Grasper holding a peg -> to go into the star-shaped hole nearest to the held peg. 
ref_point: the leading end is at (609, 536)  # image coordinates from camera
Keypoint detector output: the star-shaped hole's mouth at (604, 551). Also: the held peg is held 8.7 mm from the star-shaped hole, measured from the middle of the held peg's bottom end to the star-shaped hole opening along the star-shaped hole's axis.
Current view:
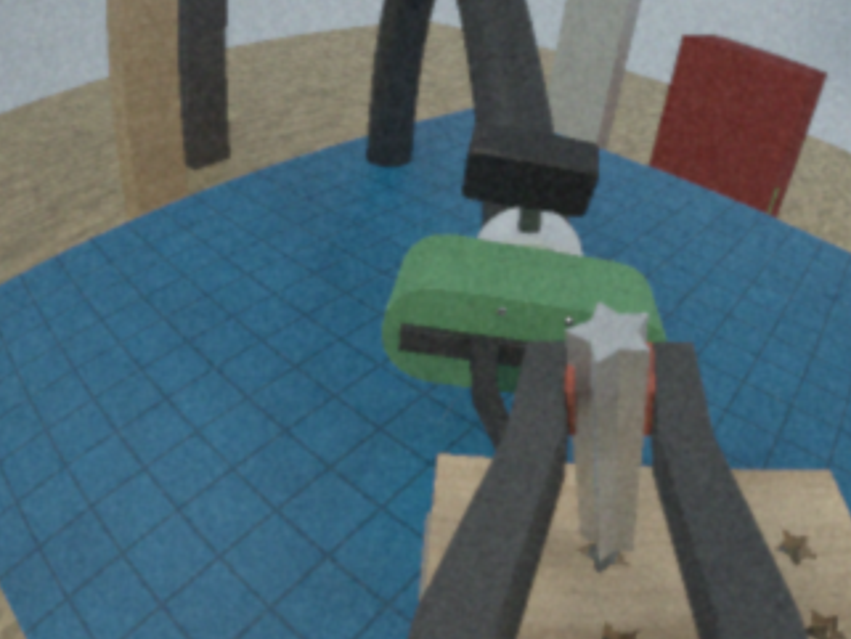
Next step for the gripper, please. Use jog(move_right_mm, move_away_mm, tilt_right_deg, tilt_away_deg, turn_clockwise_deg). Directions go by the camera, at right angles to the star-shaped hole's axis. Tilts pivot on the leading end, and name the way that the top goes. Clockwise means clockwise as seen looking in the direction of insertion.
jog(0.0, 0.0, 8, 11, -6)
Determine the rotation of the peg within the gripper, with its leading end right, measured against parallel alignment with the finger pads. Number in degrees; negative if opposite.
0
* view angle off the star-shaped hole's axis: 35°
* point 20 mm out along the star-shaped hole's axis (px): (616, 516)
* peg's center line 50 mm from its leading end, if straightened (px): (647, 429)
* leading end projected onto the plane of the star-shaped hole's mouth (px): (604, 551)
